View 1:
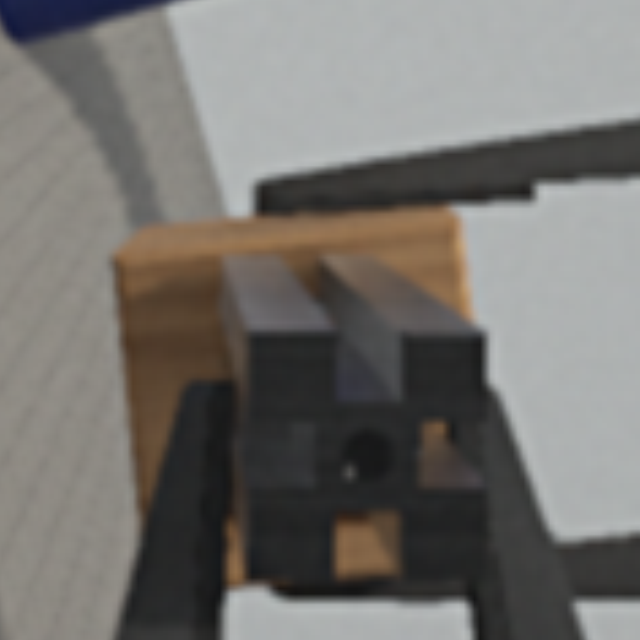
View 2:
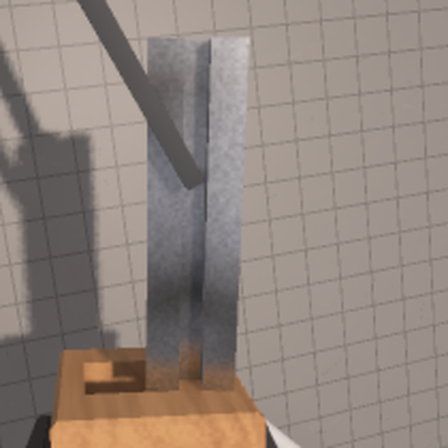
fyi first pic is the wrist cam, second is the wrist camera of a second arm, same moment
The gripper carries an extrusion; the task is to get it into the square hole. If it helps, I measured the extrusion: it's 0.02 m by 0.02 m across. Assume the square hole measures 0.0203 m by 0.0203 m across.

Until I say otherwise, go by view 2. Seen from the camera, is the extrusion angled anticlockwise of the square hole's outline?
No

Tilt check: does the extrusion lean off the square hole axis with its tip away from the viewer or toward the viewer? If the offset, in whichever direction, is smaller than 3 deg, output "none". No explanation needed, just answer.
Away

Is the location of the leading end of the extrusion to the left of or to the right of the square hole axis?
Right

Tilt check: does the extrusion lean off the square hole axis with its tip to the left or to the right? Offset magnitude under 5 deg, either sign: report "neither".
neither
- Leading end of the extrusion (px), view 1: (297, 332)
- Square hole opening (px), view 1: (300, 451)
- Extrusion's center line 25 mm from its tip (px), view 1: (313, 361)
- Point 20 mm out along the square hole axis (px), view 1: (301, 489)
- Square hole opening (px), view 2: (125, 376)
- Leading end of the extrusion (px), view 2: (188, 371)
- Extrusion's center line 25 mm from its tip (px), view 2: (190, 272)
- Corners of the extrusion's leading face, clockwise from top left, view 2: (148, 354), (225, 355), (234, 391), (146, 389)
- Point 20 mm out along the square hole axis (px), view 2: (124, 296)
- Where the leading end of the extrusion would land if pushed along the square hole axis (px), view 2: (188, 375)
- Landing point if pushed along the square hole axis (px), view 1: (297, 331)

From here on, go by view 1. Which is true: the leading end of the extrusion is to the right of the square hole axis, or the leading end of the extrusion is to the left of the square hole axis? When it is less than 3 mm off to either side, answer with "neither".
neither

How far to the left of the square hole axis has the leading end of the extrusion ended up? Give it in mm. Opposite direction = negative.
0.4
